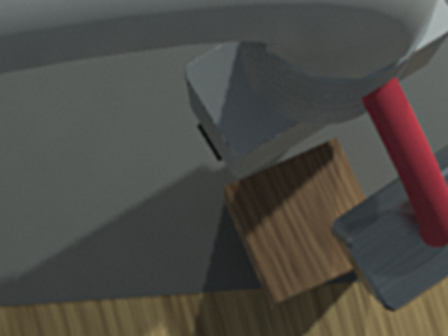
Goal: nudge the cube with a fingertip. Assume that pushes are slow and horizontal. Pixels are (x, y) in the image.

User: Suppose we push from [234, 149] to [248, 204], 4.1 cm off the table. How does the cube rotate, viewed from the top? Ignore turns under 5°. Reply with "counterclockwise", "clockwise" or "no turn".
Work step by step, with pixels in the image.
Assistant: In the image, it goes mostly down.
The center of mass is at [302, 224].
The push's line passes left of the center of mass.
Pushing down, left of the center of mass, turns it counterclockwise.
Answer: counterclockwise
